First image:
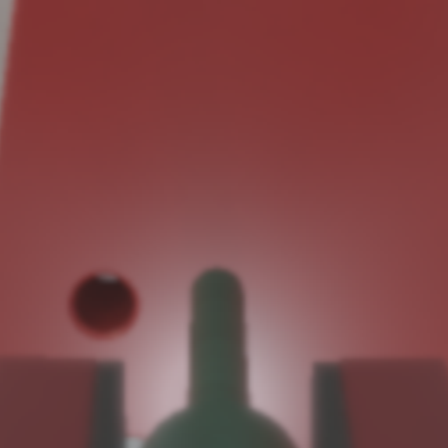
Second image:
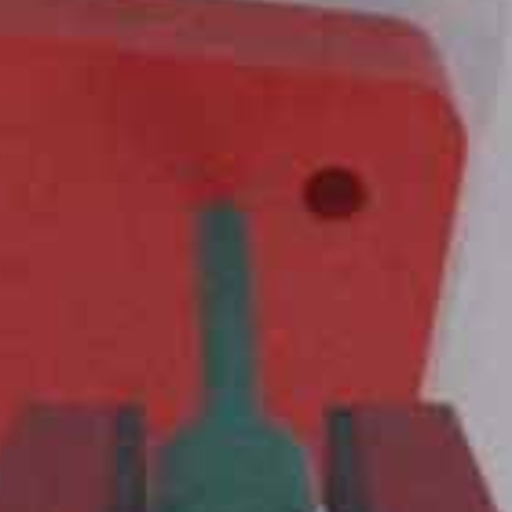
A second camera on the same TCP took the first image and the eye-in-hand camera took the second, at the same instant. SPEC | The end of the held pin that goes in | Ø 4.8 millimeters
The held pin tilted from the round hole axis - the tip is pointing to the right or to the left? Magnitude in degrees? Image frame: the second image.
0 degrees

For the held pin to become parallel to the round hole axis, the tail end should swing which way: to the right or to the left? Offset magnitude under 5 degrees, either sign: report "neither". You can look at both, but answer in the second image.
neither

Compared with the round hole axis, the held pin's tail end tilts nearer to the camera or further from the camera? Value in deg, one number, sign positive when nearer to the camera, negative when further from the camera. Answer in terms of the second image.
-1

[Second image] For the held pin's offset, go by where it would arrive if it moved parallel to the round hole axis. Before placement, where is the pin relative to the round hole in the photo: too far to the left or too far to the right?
It's too far to the left.

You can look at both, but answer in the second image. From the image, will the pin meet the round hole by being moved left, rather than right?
No

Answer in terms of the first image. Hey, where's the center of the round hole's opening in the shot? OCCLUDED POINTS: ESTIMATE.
(103, 305)

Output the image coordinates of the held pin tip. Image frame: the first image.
(217, 294)

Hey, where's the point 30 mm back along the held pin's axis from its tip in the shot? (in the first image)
(219, 435)

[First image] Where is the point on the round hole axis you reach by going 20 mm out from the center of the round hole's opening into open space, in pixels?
(93, 399)

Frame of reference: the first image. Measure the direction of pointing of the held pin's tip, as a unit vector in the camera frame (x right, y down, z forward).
[0.06, -0.13, 0.99]

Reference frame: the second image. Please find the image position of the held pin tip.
(221, 222)

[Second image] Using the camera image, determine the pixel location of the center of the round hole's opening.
(333, 196)

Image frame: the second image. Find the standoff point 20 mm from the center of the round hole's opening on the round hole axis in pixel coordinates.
(348, 308)

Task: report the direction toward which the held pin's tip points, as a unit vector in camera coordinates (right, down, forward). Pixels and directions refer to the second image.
[0.03, -0.34, 0.94]

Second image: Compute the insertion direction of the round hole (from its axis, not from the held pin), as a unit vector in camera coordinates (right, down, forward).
[0.04, -0.32, 0.95]

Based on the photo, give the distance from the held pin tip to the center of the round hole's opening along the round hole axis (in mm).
2 mm

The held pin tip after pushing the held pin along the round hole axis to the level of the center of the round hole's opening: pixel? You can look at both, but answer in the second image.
(221, 214)

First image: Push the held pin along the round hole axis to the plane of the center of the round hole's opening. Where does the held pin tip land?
(217, 287)

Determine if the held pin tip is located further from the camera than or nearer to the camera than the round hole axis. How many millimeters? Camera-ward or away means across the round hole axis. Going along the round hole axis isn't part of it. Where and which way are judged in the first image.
nearer, 2 mm

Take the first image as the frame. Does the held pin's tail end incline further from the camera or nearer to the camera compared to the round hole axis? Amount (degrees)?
nearer, 1 degree
